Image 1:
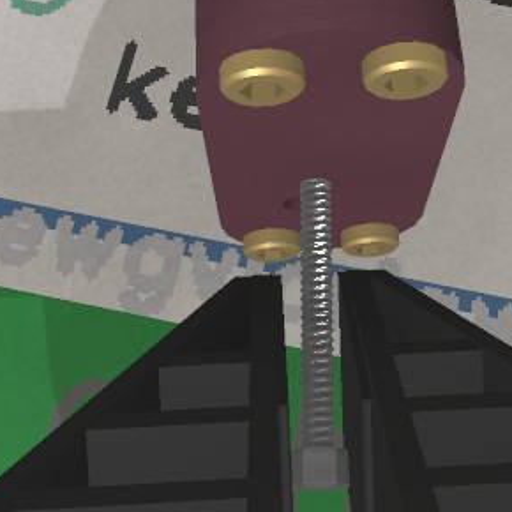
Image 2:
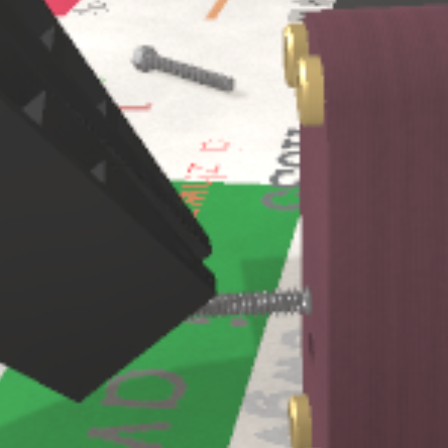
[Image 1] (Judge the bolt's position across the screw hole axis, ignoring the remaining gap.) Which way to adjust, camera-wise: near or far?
Far.
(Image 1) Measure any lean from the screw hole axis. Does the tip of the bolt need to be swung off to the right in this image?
No.
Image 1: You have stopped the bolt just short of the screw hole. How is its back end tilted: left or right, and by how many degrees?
Left, 3°
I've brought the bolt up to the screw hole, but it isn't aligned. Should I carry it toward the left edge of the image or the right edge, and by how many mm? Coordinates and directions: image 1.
The left edge, 1.1 mm
